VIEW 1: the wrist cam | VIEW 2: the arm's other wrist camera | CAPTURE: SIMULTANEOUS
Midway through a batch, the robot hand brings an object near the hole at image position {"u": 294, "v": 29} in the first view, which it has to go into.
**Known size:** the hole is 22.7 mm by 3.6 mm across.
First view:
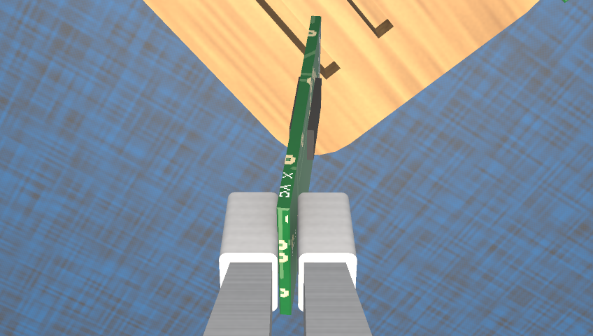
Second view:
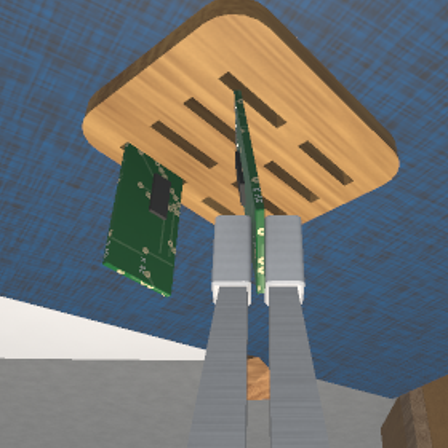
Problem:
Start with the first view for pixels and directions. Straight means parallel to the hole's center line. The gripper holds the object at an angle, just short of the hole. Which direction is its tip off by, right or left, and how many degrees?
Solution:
Right, 8 degrees

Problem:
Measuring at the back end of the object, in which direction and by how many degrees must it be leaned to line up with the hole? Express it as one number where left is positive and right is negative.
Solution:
-8°

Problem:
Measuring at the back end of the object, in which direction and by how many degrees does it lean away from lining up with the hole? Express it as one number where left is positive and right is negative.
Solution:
+8°

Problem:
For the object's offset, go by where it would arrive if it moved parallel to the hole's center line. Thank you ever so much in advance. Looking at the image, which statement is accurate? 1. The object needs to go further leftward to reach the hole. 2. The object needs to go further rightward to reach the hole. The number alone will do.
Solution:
1

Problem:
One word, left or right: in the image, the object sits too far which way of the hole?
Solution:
right

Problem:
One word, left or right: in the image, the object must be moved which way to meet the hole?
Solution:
left

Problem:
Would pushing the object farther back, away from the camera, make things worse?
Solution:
Yes

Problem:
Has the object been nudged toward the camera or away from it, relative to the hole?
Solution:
Away from it

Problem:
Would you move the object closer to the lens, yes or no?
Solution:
Yes

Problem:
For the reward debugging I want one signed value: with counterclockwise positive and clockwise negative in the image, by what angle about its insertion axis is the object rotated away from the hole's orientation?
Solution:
-41°

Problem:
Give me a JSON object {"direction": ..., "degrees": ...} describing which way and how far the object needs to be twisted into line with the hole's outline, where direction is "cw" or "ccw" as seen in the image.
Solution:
{"direction": "ccw", "degrees": 41}

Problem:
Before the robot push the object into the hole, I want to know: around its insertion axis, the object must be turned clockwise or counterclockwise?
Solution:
Counterclockwise

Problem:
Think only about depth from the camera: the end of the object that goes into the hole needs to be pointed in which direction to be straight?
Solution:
Away from the camera
